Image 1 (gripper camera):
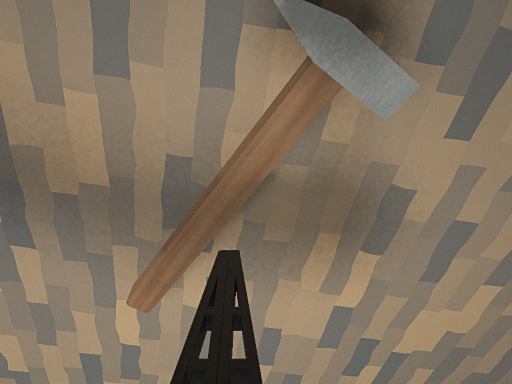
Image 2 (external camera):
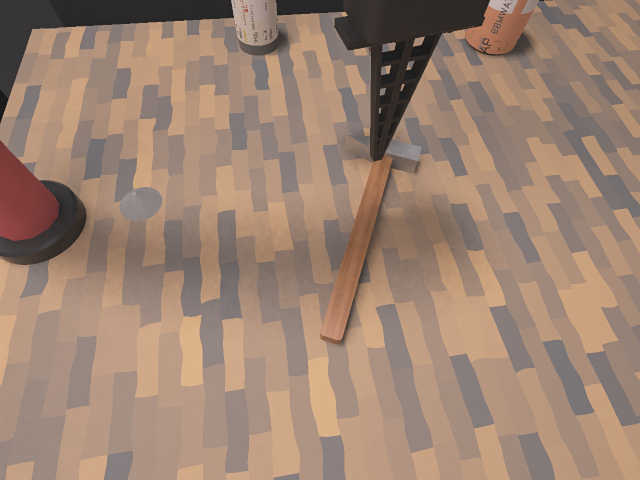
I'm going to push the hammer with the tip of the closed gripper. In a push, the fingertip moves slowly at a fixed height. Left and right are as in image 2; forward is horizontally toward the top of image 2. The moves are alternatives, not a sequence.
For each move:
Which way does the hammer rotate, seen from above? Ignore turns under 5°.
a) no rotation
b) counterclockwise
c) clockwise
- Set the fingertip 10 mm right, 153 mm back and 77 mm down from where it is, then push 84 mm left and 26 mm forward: c
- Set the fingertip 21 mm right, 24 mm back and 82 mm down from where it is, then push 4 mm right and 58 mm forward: c
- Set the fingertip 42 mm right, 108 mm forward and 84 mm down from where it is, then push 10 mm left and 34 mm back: a
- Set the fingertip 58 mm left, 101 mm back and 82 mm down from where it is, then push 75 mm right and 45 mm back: b
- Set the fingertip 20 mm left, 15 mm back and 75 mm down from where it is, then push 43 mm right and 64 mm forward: b
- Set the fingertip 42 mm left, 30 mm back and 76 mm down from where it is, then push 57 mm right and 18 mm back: b
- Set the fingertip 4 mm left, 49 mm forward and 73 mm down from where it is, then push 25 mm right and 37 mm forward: c
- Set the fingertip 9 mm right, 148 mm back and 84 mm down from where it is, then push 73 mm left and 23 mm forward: c
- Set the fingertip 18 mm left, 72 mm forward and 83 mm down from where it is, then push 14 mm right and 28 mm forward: c
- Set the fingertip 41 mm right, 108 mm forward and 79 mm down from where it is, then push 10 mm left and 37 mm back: a
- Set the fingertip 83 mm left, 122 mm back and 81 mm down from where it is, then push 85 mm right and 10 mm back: b
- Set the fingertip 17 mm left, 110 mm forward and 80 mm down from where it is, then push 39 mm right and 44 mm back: b
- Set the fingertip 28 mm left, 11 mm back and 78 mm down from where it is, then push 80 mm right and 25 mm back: b
